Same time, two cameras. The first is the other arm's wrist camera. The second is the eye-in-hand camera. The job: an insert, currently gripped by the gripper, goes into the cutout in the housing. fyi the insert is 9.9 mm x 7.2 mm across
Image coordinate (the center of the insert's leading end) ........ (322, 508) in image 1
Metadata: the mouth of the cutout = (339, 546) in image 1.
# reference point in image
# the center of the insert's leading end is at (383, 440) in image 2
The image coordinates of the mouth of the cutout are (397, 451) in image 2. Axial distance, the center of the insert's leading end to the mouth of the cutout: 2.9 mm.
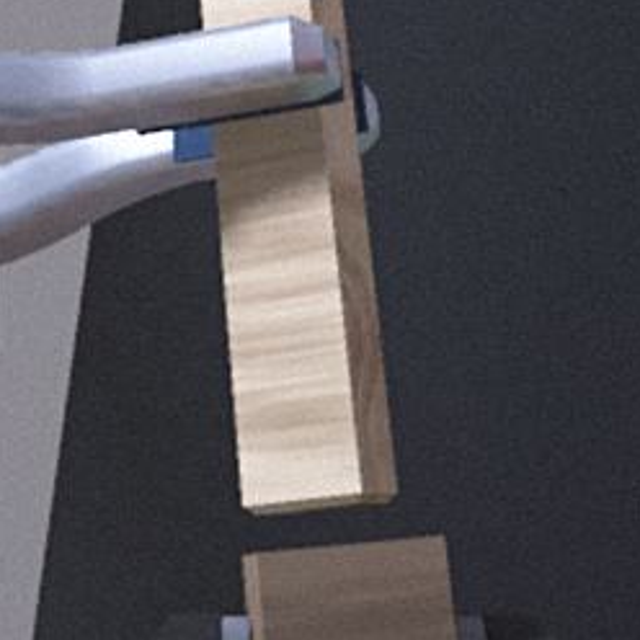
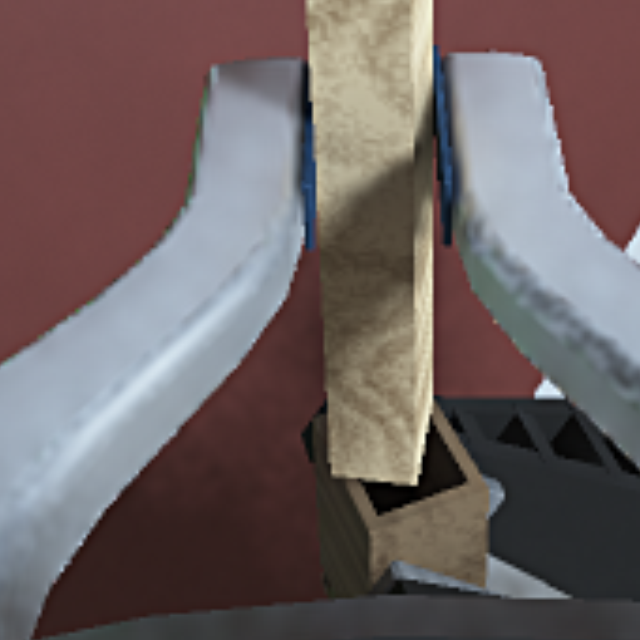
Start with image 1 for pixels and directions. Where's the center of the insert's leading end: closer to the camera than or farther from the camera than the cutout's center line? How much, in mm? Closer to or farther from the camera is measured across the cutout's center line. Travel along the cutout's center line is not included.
Farther, 1.5 mm
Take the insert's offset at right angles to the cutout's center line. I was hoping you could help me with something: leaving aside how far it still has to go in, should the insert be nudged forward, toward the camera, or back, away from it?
forward
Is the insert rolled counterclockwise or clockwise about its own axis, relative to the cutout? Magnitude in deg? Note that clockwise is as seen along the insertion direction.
Clockwise, 32.9 degrees
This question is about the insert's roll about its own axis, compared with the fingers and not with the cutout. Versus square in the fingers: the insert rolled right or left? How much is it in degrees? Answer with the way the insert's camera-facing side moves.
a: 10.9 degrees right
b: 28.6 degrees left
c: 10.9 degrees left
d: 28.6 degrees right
c
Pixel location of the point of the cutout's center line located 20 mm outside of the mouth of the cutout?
(313, 287)
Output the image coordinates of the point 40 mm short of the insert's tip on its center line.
(275, 28)
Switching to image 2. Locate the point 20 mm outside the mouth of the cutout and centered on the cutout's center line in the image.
(394, 278)
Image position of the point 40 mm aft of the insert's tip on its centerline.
(374, 47)
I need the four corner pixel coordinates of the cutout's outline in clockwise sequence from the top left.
(329, 422), (416, 393), (469, 482), (377, 516)
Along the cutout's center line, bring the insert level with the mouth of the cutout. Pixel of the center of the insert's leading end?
(384, 464)
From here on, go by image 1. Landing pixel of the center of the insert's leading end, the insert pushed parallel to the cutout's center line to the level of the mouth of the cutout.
(325, 547)
